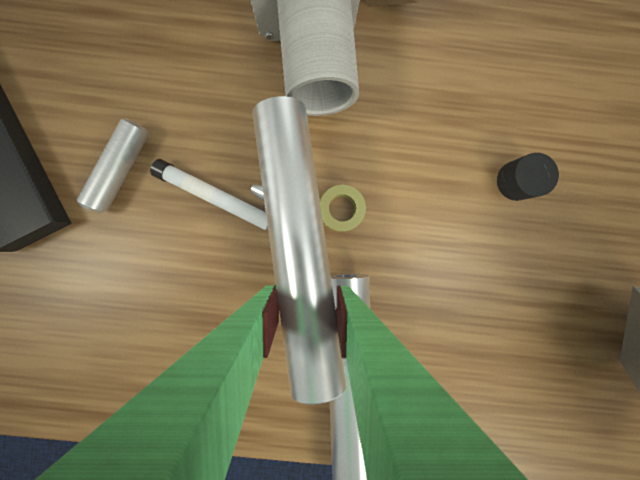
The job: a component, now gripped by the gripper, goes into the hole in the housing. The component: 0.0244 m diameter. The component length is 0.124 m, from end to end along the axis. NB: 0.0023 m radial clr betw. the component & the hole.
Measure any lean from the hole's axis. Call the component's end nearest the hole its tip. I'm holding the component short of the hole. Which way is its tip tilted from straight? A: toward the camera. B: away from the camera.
B

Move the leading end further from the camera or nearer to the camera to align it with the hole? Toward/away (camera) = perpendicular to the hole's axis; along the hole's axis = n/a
further

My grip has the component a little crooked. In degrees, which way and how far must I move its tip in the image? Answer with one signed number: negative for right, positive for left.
-3.2°

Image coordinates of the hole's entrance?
[322, 98]

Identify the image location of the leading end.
[279, 112]

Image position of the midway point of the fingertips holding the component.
[307, 303]

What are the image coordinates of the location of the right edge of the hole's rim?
[352, 96]

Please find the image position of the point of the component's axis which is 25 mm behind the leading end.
[287, 165]

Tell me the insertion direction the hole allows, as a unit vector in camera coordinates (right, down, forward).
[-0.09, -1.00, 0.01]

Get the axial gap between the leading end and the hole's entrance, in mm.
8.2 mm

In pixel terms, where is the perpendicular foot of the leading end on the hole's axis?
[324, 115]

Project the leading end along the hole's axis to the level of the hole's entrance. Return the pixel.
[278, 94]

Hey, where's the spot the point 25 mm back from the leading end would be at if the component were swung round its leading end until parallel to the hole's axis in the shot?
[284, 166]
